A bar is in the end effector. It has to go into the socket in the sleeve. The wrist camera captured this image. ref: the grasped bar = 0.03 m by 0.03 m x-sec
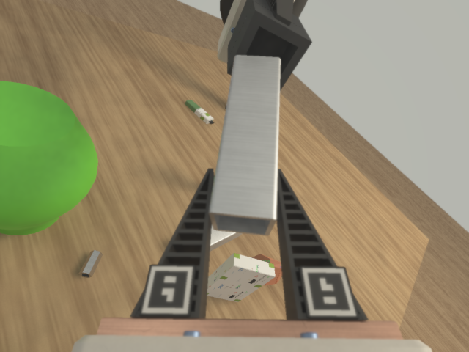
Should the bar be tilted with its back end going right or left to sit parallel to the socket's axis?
Right
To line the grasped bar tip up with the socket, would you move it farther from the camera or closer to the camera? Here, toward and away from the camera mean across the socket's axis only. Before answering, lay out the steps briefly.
Leading end at [255, 75], socket at [267, 58]
Gap along the axis ≈ 12.6 mm
Pushed straight in, it lands at [254, 67]
Its miss has a component of 5.3 px farther from the camera
Scale that way ≈ 1.38 px/mm
Offset = 5.3 / 1.38 = 3.8 mm
So: Closer
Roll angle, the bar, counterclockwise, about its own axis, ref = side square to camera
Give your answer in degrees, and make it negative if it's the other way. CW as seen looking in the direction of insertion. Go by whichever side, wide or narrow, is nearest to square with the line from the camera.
+1
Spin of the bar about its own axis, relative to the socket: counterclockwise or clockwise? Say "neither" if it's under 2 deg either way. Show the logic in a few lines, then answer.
Across its leading end, its midline runs from [234, 74] to [277, 77]
Matched to the socket, that would run from [236, 66] to [274, 84]
So it's rolled about 25° counterclockwise
So: Counterclockwise
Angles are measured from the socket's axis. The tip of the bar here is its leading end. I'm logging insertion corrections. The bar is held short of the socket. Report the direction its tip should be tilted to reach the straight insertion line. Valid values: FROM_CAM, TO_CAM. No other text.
FROM_CAM
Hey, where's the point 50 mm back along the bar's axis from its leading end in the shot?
[250, 133]
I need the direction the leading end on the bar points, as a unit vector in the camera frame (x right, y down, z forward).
[0.11, -0.88, 0.46]
